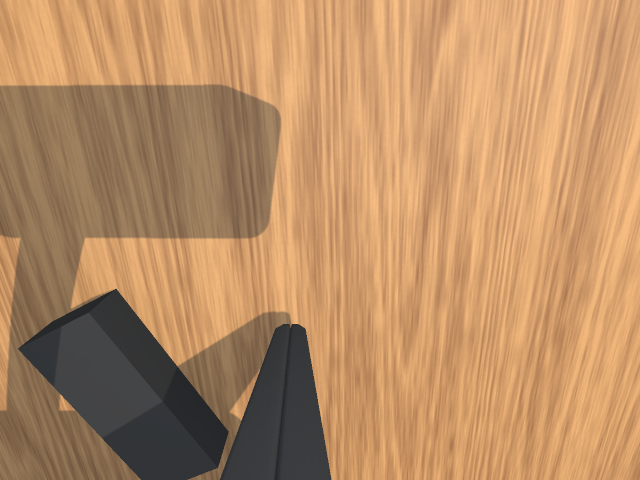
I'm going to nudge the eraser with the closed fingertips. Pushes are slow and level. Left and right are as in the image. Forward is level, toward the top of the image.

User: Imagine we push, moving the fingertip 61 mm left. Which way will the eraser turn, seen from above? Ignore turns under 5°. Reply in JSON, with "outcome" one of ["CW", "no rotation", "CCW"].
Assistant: {"outcome": "CCW"}

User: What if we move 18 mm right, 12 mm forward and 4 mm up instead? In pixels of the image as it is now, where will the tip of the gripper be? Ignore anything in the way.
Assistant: [364, 297]

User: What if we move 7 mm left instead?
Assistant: [266, 328]
